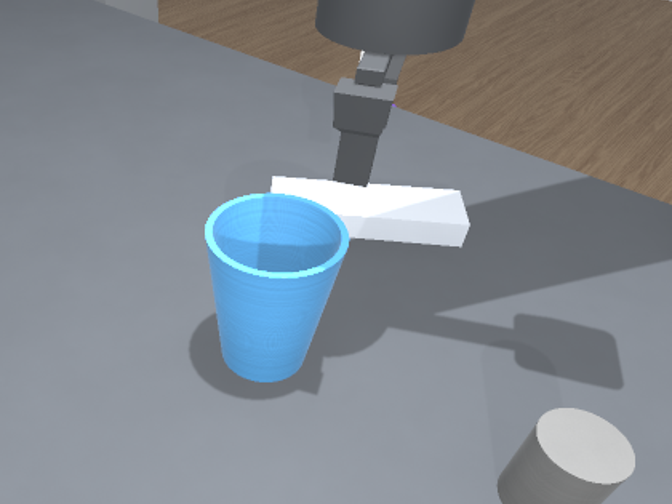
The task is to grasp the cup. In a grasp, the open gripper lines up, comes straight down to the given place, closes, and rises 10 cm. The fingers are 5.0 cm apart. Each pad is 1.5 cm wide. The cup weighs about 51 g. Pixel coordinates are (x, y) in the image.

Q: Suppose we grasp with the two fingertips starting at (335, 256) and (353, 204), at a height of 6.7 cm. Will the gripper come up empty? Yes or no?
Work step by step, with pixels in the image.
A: Way in: a finger hits the cup at (347, 233).
Answer: Yes
